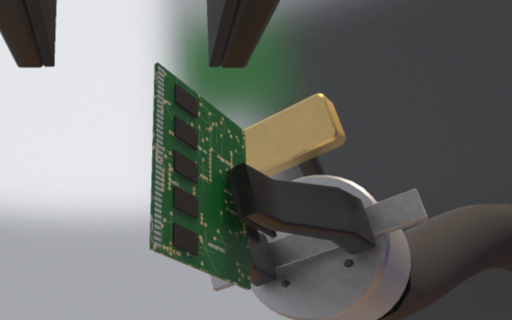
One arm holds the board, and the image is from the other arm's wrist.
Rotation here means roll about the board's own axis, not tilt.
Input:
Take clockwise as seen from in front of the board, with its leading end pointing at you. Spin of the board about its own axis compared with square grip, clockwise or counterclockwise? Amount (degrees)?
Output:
10.0° clockwise
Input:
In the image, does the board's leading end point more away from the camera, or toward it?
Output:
toward
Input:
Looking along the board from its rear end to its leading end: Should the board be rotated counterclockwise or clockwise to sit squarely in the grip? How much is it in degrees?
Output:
10.0° clockwise
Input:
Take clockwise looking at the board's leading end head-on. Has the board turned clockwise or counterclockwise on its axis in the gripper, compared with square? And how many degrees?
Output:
10.0° clockwise
